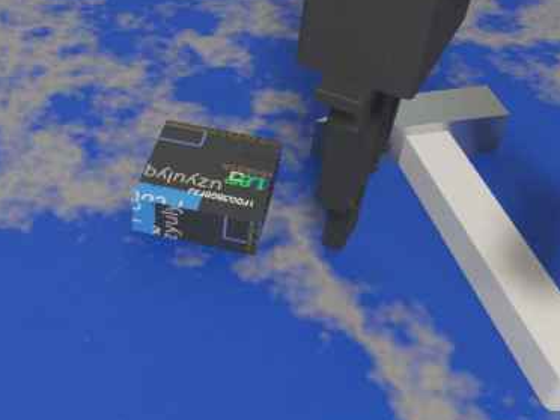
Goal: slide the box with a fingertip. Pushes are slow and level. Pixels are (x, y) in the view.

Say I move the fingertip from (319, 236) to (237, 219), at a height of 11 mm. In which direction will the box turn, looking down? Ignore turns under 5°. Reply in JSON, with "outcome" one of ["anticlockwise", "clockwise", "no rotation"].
{"outcome": "clockwise"}
